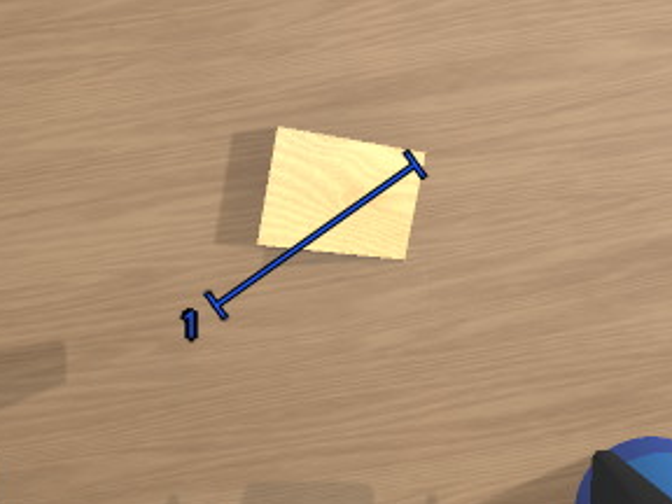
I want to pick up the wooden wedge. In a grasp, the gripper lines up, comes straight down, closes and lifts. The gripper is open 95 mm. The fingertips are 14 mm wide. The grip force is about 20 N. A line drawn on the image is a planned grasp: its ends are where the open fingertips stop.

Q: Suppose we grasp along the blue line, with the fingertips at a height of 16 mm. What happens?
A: It slips out of the fingers as they lift.
